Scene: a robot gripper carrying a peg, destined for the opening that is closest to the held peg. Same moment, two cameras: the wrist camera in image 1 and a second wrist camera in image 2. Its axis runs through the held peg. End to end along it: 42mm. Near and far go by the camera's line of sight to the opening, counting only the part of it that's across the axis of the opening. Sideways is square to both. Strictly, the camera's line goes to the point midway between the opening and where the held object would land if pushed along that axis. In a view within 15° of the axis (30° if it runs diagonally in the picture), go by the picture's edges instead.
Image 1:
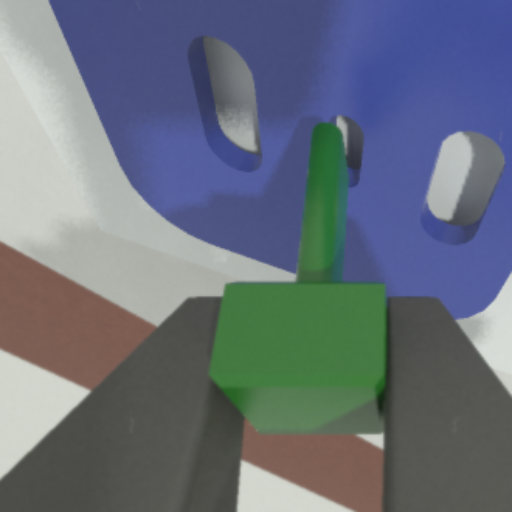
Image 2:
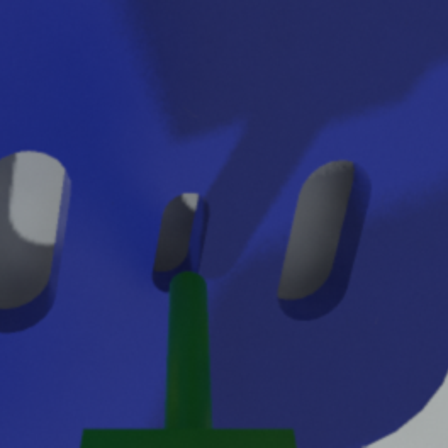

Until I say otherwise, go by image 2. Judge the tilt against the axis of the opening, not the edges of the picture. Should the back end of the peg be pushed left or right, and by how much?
Right, 14.2°
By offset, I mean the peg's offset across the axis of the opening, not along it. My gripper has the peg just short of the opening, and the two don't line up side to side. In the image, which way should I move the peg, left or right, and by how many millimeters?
Right, 3.2 mm
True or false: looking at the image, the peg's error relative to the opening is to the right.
False
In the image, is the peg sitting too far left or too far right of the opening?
Left
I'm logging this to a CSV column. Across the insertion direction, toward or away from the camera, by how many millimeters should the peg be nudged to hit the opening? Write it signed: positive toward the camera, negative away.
4.6
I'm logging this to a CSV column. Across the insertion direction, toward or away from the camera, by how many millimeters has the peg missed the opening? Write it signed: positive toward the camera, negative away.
-4.6
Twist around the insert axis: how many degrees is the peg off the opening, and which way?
9.5°, counterclockwise
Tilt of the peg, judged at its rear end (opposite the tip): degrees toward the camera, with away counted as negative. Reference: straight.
9.3°
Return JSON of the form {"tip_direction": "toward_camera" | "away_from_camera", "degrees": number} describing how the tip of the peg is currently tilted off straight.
{"tip_direction": "away_from_camera", "degrees": 9.3}
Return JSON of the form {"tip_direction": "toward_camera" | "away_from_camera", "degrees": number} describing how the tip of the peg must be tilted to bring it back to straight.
{"tip_direction": "toward_camera", "degrees": 9.3}
